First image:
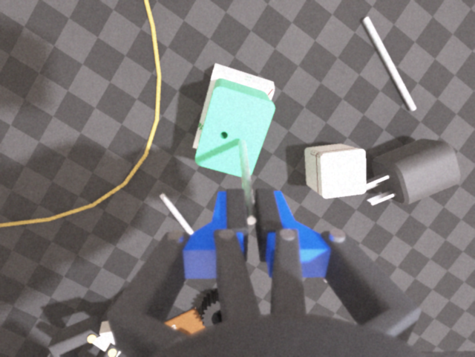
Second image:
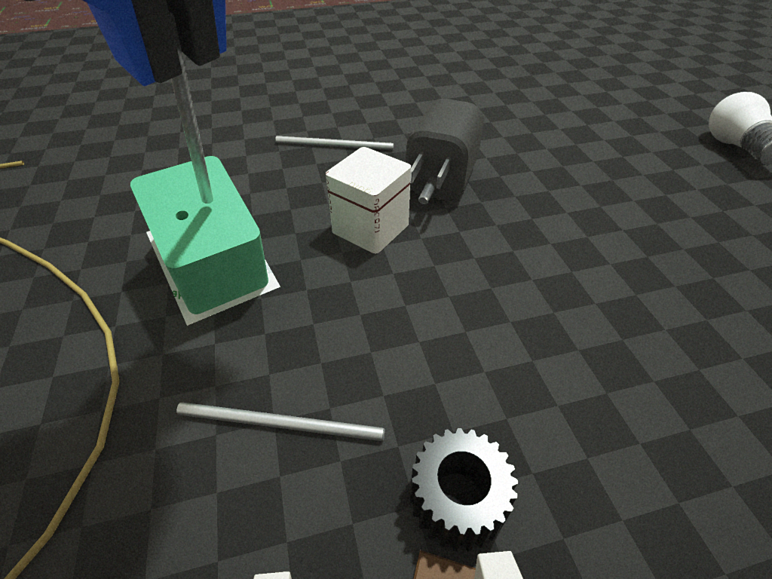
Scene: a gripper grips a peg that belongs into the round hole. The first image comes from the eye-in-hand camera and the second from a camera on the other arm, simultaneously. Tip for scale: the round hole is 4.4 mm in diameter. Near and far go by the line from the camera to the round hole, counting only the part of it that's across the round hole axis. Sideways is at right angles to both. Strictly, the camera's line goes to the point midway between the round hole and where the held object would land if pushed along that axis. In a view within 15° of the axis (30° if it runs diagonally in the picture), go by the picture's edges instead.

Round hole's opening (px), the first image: [224, 135]
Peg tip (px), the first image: [241, 142]
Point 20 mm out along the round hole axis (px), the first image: [224, 147]
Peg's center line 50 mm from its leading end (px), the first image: [247, 193]
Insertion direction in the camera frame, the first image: [-0.02, -0.42, 0.91]
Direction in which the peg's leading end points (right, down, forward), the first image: [-0.03, -0.51, 0.86]
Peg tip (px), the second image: [207, 199]
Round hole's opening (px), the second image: [182, 215]
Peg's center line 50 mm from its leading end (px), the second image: [179, 81]
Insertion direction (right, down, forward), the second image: [-0.12, 0.52, 0.85]
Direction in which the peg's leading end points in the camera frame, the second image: [-0.19, 0.45, 0.87]
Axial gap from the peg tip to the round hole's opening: 4 mm
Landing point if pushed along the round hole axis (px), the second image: [209, 206]
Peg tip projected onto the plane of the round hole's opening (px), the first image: [241, 140]

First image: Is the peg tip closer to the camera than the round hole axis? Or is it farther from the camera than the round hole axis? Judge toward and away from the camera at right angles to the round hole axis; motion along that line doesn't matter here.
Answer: Farther

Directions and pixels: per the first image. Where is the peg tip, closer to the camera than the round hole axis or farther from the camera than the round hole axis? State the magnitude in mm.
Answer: Farther, 4 mm

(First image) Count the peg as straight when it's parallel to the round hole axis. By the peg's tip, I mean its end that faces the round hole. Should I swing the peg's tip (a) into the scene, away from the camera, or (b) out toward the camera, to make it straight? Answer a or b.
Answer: a

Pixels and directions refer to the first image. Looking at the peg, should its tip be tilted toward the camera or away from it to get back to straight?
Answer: away
